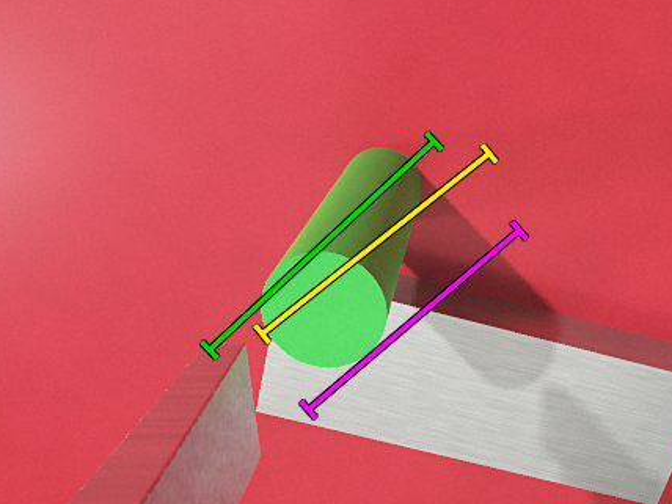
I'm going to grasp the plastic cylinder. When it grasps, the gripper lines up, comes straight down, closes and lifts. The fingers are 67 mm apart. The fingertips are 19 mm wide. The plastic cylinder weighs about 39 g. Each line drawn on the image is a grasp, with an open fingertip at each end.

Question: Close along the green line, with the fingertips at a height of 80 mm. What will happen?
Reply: It's held firmly, and lifts cleanly.
